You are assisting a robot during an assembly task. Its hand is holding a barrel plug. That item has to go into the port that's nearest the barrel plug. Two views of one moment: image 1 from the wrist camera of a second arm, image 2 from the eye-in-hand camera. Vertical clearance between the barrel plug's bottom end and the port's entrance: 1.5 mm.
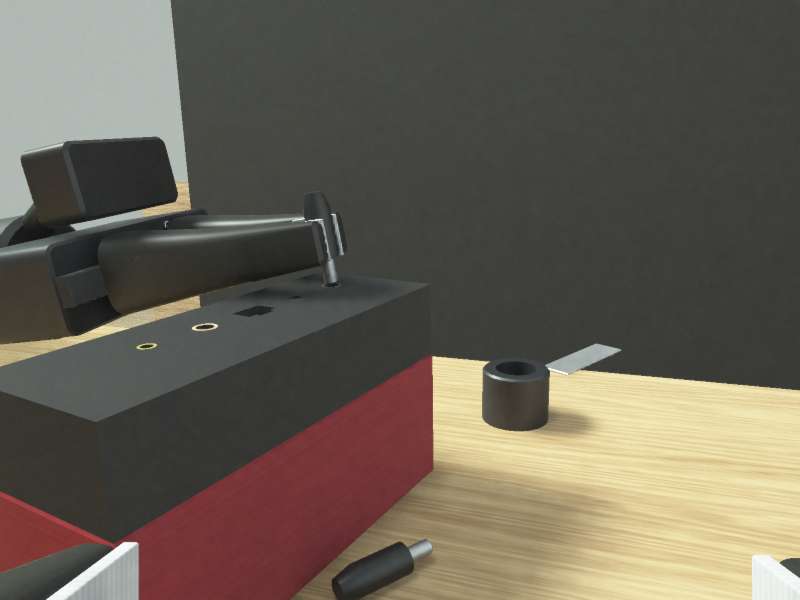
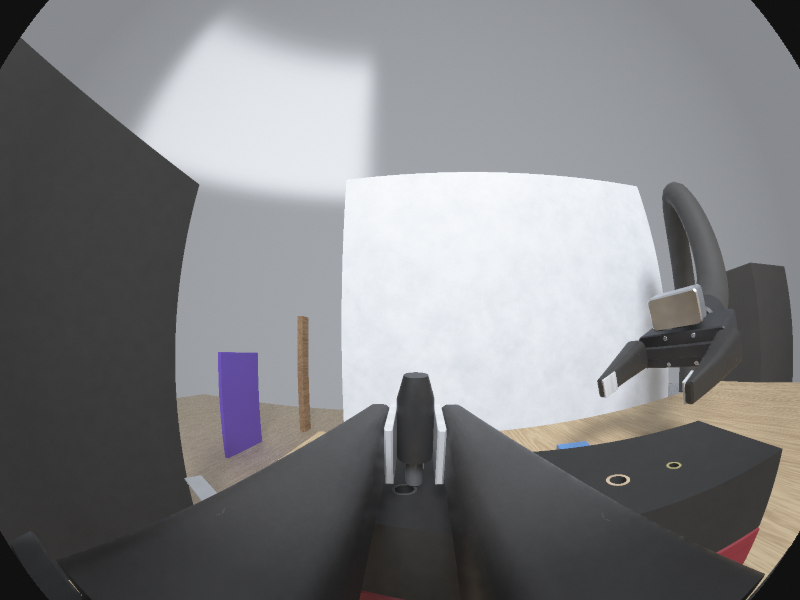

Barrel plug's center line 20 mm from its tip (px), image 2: [415, 430]
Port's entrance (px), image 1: [331, 285]
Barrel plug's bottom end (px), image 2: [414, 483]
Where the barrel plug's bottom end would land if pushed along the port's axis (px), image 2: [414, 487]
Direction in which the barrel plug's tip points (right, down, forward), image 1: [0.17, 0.96, 0.22]
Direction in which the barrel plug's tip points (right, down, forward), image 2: [0.00, 1.00, -0.02]
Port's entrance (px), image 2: [404, 489]
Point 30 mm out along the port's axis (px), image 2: [402, 402]
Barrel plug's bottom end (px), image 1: [331, 283]
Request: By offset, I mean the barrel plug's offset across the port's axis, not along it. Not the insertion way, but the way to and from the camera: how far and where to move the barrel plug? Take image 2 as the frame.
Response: 1.4 mm closer to the camera
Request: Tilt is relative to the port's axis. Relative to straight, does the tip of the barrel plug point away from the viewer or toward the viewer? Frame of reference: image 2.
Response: away
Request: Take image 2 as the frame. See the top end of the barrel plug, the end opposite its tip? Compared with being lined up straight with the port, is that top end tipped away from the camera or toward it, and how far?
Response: Toward the camera, 9 degrees.
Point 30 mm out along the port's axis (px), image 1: [328, 213]
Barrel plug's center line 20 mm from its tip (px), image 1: [322, 235]
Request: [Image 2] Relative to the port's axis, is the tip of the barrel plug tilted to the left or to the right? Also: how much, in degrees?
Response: 1° left
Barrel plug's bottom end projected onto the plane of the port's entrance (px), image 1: [331, 287]
